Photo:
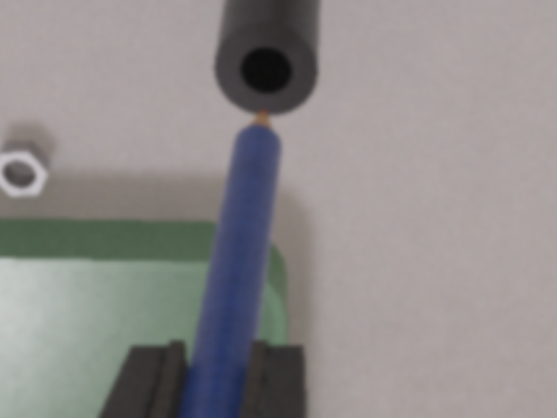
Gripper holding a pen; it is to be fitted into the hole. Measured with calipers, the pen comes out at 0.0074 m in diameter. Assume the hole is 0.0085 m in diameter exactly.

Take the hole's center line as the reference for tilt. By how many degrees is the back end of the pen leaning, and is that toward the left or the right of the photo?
2°, toward the left.
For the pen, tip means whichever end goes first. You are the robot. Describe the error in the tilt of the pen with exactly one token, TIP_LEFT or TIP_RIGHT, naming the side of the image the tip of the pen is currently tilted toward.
TIP_RIGHT
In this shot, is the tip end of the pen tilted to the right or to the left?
It's tilted to the right.
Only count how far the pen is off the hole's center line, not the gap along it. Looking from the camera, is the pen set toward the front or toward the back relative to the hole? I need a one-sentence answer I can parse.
It is set toward the back.
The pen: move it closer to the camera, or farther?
Closer
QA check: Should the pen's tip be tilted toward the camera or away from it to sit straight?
The tip should be tilted 5° toward the camera.
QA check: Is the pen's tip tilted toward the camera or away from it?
The tip is tilted 5° away from the camera.
